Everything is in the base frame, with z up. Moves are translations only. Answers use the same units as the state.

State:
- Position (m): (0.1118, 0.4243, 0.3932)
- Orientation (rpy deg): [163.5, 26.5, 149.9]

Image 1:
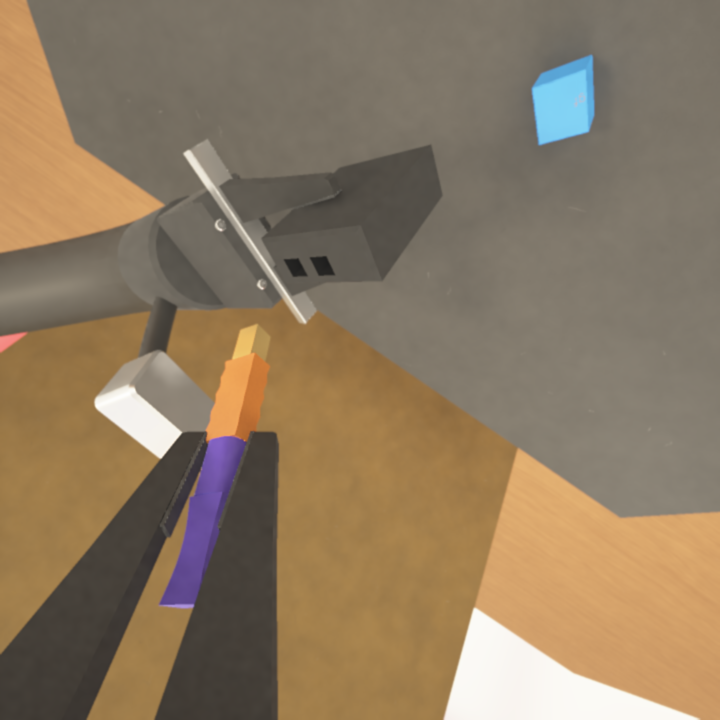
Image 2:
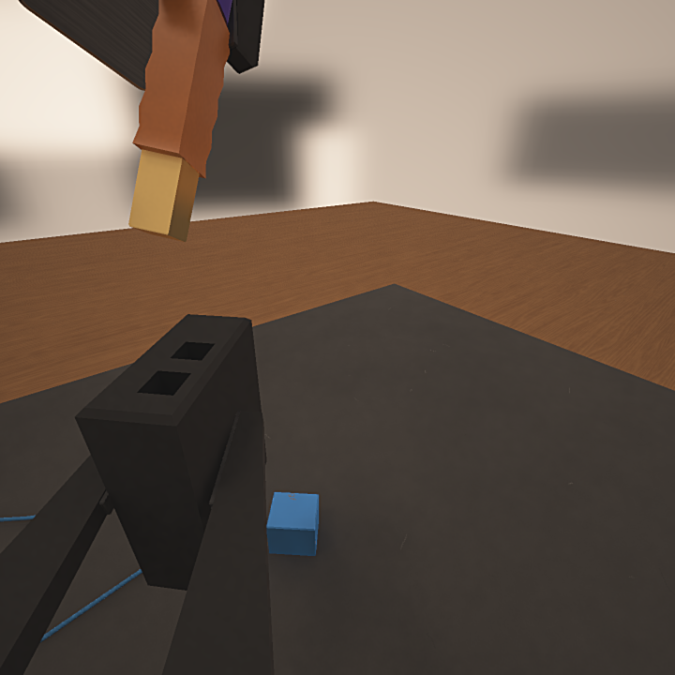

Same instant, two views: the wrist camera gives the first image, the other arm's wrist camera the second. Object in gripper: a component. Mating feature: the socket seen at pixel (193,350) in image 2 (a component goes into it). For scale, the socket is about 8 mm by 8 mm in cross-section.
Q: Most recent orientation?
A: [163.5, 26.5, 149.9]
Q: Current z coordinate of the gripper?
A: 0.3932
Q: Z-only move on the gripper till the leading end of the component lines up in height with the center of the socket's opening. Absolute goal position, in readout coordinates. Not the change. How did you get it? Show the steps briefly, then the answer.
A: Now at (0.1118, 0.4243, 0.3932)
Move by (0.0000, 0.0000, -0.0313)
x: 0.1118 + 0.0000 = 0.1118
y: 0.4243 + 0.0000 = 0.4243
z: 0.3932 - 0.0313 = 0.3619
=> (0.1118, 0.4243, 0.3619)
